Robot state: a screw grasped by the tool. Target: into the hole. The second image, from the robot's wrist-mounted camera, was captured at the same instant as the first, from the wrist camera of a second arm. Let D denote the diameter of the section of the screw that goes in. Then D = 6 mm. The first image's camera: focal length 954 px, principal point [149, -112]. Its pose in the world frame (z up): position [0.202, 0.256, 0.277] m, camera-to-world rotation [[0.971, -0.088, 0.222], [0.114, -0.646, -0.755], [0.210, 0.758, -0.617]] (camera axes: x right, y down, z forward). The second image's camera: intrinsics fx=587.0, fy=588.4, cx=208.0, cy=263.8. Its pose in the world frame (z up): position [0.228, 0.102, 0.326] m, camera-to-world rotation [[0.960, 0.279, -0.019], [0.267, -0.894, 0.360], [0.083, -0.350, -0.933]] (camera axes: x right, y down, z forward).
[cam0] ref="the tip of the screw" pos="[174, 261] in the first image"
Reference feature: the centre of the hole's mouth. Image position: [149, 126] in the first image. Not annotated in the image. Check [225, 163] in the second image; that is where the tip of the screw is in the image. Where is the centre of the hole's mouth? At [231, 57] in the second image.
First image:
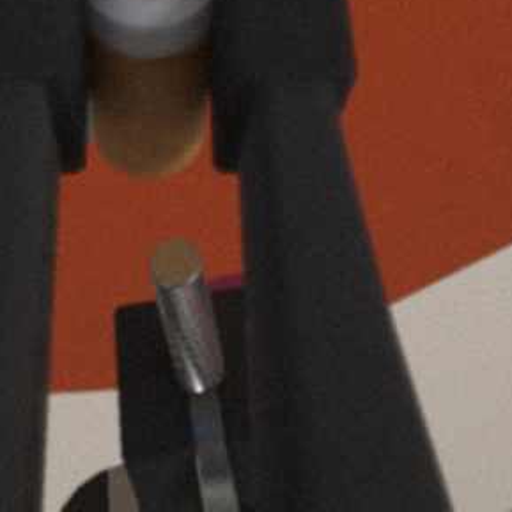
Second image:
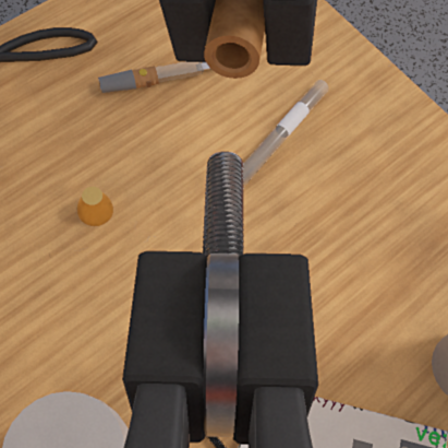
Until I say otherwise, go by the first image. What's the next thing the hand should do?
Tilt the screw's back end 8.8 degrees left and 9.2 degrees farther from the camera, pivoting on its tip. Shift the screw 2.8 mm left and 2.1 mm farther from the camera. Then push it straight in.
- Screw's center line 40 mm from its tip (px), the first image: [213, 427]
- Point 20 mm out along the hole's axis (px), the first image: [149, 221]
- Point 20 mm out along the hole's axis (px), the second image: [214, 146]
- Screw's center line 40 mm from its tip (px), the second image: [219, 400]
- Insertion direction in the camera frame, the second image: [0.16, -0.89, 0.43]
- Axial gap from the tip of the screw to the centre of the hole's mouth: 25.1 mm
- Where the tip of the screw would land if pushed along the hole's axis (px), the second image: [246, 49]
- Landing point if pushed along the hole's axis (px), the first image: [180, 148]

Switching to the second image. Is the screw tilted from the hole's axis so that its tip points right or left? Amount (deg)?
Left, 6.3 degrees
